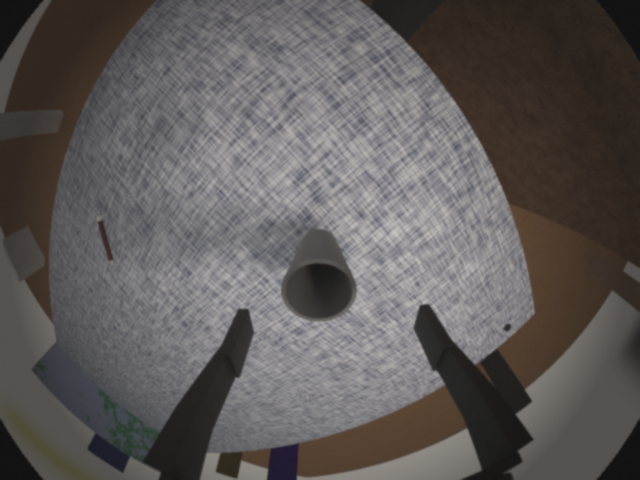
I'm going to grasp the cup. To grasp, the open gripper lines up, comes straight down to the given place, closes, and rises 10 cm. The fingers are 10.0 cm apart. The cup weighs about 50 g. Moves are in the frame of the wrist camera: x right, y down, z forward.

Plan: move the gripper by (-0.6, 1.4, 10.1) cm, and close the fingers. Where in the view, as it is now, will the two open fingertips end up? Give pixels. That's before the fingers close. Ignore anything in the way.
(274, 300) and (370, 298)

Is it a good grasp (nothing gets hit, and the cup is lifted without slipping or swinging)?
No.

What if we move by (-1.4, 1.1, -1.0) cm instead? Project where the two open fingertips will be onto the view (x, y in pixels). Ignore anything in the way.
(226, 341) and (399, 341)

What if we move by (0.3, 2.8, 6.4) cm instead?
(277, 325) and (388, 323)

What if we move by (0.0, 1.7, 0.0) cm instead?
(254, 345) and (413, 340)

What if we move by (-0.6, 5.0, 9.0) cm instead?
(274, 336) and (371, 334)
